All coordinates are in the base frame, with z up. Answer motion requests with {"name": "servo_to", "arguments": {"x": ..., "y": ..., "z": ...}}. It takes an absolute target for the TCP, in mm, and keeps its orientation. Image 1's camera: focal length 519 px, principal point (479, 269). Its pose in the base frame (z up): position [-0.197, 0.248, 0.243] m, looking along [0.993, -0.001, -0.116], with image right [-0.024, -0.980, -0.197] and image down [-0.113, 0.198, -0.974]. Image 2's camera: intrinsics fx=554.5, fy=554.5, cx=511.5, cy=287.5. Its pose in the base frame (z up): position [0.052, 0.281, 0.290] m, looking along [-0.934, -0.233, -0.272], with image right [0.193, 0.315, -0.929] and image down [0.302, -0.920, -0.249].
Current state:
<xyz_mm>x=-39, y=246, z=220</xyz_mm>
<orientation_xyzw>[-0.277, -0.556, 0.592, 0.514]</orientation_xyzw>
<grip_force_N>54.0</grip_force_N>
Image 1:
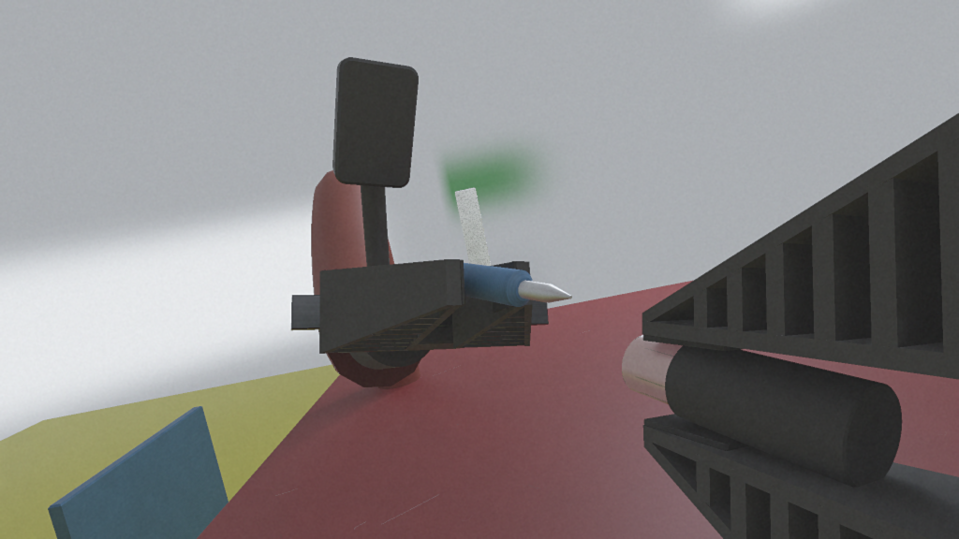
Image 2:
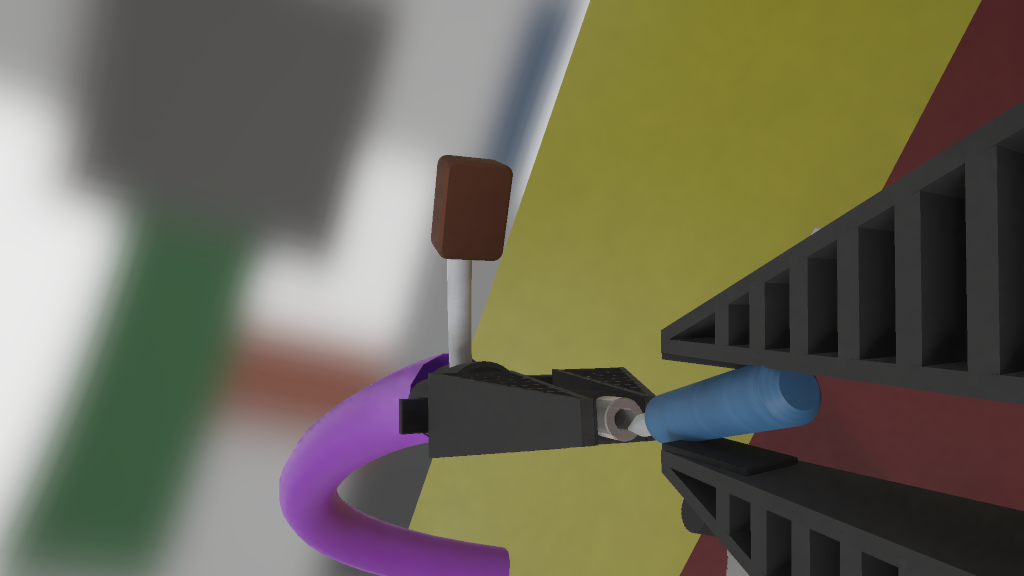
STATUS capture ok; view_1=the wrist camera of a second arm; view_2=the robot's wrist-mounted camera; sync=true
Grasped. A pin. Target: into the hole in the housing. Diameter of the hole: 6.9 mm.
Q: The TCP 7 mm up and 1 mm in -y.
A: {"name": "servo_to", "arguments": {"x": -39, "y": 245, "z": 227}}
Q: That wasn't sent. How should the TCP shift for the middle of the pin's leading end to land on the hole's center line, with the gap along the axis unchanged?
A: {"name": "servo_to", "arguments": {"x": -39, "y": 249, "z": 209}}
